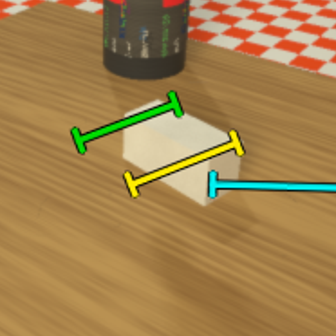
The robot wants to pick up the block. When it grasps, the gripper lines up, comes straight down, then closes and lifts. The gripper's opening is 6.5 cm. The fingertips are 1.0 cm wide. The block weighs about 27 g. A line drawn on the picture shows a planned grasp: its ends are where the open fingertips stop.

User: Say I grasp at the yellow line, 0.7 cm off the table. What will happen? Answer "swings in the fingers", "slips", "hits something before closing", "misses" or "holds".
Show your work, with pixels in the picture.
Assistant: Open fingertips: [131, 184] and [236, 143]
Way in: clear.
The fingers overlap it by 1.8 cm from their tips.
Width at the pads: 2.3 cm
Once gripped, the pads press on it about 5° from head-on.
Weight: about 27 g
Center of mass: [179, 150], 0.5 cm horizontally from the middle of where it's gripped
The pads can hold that.
Answer: holds
